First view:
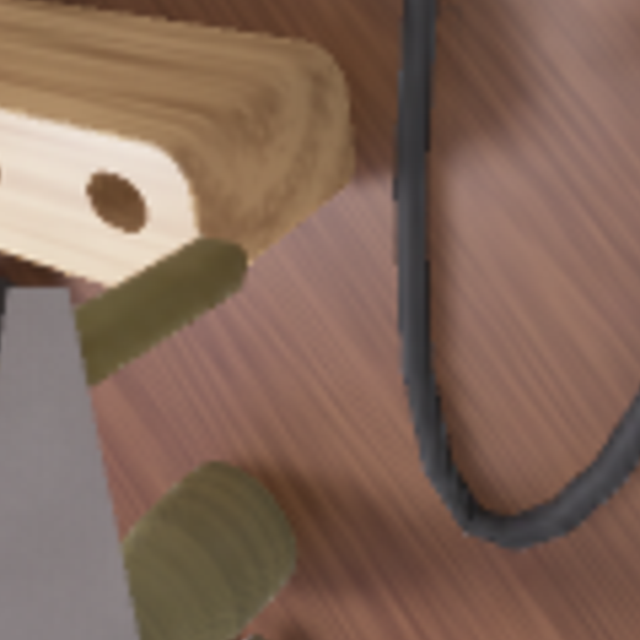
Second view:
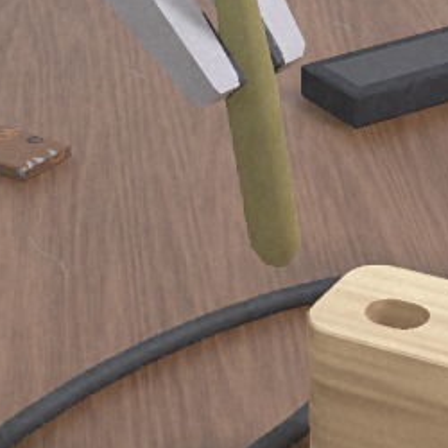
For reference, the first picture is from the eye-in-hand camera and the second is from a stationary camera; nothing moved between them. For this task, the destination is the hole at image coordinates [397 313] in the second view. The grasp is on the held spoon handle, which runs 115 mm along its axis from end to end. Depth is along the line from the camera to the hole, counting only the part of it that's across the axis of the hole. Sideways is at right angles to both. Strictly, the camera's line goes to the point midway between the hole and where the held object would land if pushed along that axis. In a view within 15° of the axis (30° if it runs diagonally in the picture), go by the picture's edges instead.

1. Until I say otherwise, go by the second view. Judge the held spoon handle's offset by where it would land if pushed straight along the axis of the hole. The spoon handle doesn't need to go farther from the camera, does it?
No, it doesn't.

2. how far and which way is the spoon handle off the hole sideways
22 mm left

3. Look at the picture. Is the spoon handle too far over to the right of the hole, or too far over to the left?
left

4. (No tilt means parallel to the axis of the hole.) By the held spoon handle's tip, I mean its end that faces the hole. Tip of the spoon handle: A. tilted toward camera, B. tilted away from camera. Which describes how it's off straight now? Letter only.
B

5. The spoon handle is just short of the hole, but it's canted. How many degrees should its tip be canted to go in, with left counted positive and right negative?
+5.8°

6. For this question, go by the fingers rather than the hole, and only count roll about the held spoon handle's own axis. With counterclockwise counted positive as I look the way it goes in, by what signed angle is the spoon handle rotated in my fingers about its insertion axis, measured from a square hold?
11.6°
